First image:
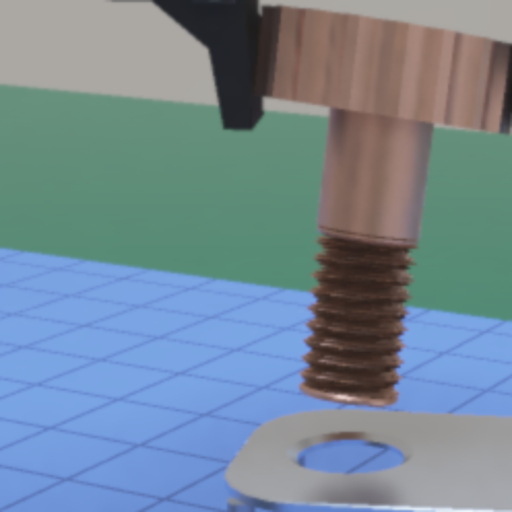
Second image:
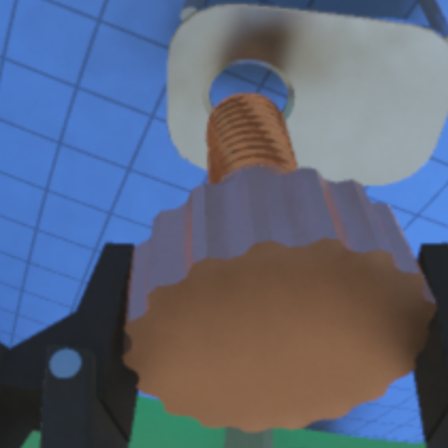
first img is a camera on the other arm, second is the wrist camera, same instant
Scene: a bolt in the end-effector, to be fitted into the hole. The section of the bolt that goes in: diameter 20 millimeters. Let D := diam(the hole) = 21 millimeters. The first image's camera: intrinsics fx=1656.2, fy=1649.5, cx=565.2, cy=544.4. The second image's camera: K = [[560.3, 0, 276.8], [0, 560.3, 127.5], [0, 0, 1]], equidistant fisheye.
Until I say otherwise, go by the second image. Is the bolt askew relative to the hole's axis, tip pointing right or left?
Left
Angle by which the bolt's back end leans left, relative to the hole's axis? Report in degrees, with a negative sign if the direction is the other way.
-7
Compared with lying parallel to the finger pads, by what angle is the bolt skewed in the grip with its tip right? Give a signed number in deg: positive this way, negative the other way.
-7
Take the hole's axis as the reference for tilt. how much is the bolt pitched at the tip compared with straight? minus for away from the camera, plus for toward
-9°
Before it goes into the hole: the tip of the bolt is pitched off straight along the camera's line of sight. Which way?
Away from the lens
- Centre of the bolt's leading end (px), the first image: (348, 396)
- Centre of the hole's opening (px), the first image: (350, 451)
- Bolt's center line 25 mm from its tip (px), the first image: (363, 267)
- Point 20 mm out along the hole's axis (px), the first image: (348, 353)
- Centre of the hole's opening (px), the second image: (248, 99)
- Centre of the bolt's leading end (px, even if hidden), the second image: (245, 126)
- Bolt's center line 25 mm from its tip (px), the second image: (255, 185)
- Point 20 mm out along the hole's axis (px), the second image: (244, 148)
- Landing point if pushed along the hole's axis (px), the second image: (247, 99)
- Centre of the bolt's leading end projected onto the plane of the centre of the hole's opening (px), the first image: (349, 452)
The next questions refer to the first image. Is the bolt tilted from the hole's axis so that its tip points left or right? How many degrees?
Left, 8°
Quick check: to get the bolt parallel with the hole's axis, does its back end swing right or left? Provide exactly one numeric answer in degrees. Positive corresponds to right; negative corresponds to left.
-8
